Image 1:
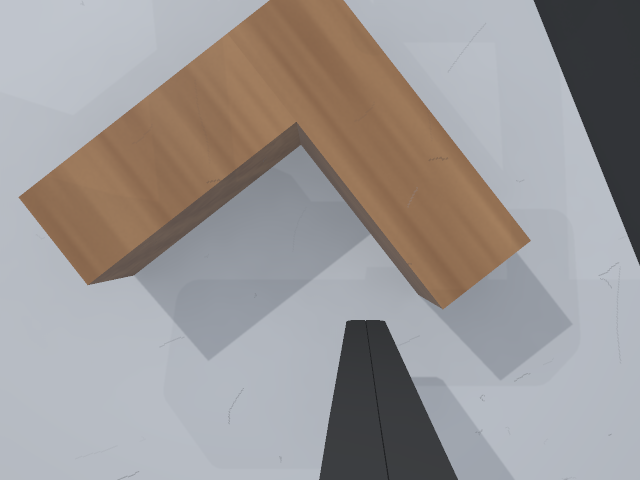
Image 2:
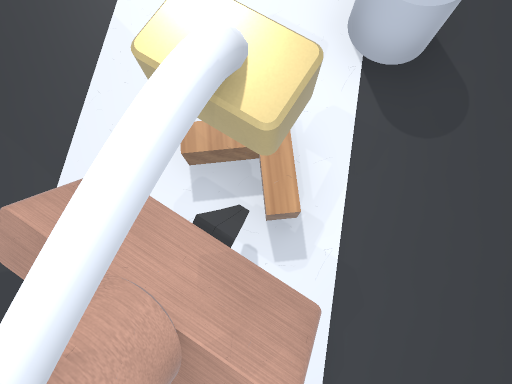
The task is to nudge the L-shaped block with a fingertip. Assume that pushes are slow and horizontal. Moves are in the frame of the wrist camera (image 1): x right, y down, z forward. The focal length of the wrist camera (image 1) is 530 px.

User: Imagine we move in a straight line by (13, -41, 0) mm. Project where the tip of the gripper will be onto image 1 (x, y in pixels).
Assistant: (426, 138)

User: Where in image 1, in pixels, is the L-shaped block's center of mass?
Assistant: (287, 156)

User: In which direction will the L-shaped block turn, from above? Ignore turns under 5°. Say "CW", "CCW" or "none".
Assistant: CCW

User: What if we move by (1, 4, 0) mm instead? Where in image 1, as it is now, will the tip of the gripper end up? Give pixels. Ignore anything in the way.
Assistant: (371, 345)
